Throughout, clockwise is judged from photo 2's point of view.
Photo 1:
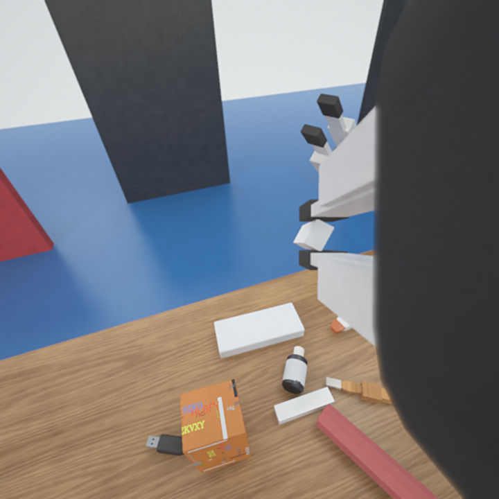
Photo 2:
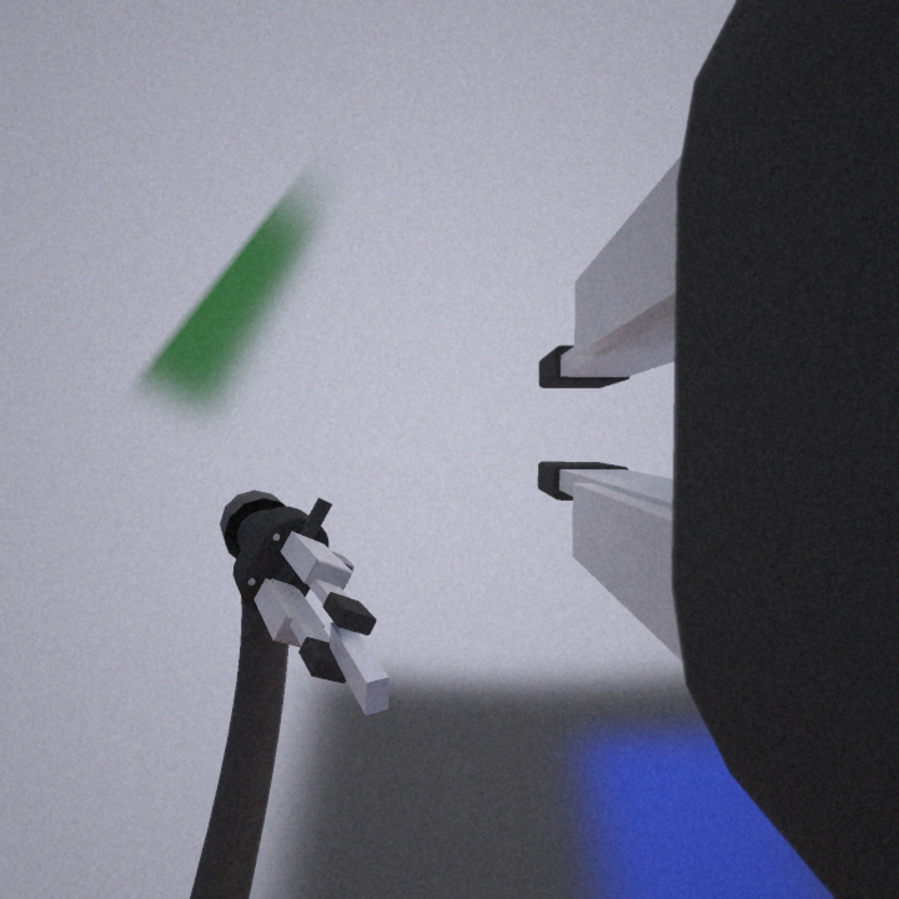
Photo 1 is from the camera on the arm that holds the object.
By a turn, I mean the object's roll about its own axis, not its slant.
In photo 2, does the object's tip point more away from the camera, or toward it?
toward
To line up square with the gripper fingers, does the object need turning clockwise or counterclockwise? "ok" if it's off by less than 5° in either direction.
clockwise
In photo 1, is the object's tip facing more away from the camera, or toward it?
away
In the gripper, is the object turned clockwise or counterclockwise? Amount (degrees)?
27.7° counterclockwise
